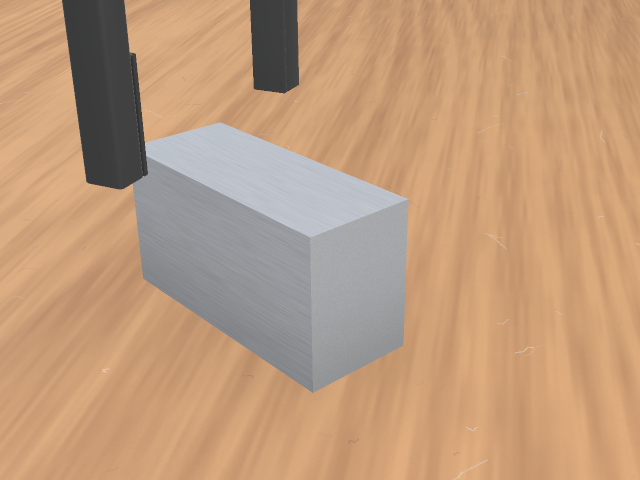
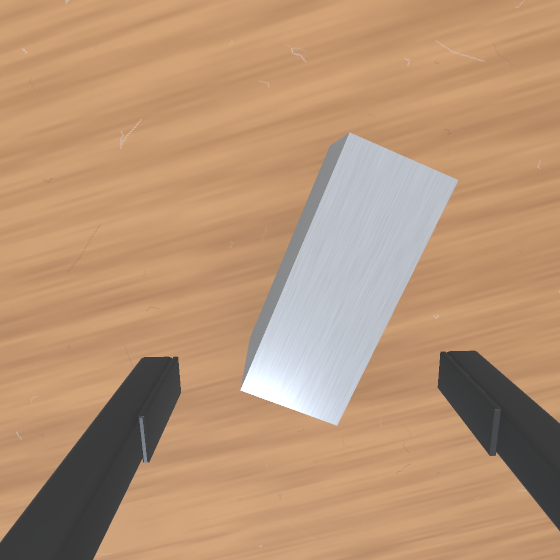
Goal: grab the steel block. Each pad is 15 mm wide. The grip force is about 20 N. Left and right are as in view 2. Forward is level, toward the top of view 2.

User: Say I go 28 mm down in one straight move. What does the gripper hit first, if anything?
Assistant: Nothing
